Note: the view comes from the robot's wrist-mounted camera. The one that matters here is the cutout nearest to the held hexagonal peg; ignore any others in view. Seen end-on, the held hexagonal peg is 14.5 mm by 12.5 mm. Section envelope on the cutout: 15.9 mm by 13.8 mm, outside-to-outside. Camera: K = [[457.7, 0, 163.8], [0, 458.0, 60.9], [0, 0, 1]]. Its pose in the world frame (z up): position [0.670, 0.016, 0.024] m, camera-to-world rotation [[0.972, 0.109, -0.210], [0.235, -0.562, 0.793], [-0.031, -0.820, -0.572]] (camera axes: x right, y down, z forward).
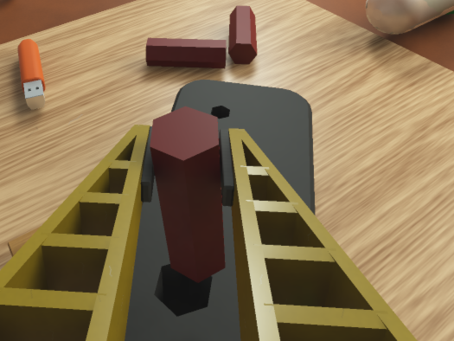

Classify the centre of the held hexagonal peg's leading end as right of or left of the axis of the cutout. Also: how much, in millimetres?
3.5 mm right
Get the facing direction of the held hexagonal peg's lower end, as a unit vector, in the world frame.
[0.07, 0.02, -1.00]
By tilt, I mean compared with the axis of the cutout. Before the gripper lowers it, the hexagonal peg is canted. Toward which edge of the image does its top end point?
Left
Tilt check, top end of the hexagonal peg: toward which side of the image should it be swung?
Right
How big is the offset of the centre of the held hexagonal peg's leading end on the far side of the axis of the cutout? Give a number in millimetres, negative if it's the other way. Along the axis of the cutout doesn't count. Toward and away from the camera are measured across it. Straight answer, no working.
-0.9
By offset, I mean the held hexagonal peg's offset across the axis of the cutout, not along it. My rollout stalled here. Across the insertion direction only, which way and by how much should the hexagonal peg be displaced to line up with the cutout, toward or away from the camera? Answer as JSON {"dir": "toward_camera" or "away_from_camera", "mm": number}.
{"dir": "away_from_camera", "mm": 0.9}
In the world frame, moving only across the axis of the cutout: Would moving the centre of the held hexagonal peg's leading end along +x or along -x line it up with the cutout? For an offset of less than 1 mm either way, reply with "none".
-x
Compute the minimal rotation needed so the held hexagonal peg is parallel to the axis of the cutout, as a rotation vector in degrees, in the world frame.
[-1, 4, 0]
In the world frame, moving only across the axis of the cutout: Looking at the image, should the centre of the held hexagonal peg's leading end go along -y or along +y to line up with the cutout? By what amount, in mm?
0.2 mm +y
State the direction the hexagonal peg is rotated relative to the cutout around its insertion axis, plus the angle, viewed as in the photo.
counterclockwise, 10°
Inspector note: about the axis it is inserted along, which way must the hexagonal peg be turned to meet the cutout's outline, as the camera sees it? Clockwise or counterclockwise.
clockwise
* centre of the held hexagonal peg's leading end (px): (198, 253)
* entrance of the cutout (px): (183, 285)
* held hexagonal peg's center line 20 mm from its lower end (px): (192, 199)
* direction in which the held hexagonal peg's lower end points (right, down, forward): [0.11, 0.81, 0.57]
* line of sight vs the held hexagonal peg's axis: 32°
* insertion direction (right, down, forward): [0.03, 0.82, 0.57]
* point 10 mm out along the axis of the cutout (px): (183, 263)
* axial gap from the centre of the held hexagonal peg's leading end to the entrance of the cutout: 16.0 mm
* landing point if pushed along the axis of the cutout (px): (197, 289)
